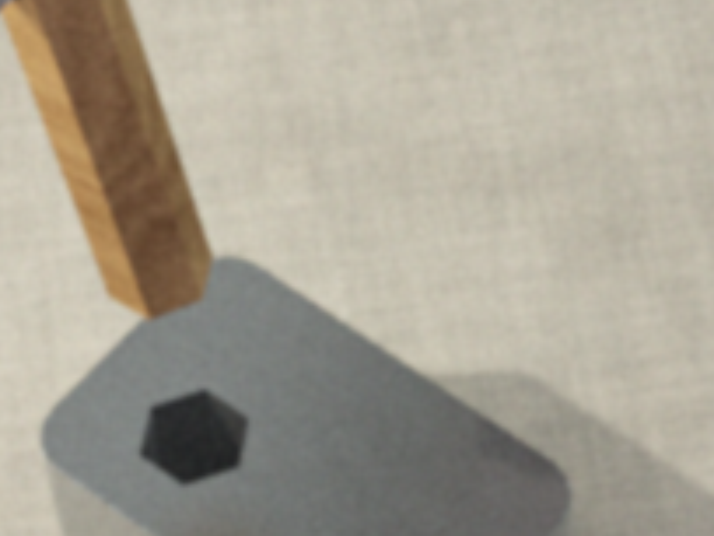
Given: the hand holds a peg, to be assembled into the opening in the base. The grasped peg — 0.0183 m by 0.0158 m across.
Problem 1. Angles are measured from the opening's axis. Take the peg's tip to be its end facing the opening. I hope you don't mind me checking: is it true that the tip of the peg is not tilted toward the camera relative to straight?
No
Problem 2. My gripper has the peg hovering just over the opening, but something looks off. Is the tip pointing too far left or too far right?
Too far right.
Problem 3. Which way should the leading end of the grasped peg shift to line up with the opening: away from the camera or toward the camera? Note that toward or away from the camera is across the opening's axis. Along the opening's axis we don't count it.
toward
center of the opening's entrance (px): (194, 436)
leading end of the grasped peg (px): (161, 278)
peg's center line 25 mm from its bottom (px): (123, 171)
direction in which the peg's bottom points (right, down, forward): [0.13, 0.50, 0.86]
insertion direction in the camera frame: [-0.01, 0.42, 0.91]
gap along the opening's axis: 45.0 mm
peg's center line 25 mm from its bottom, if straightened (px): (145, 182)
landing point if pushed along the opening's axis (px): (186, 431)
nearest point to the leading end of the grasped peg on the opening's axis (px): (169, 283)
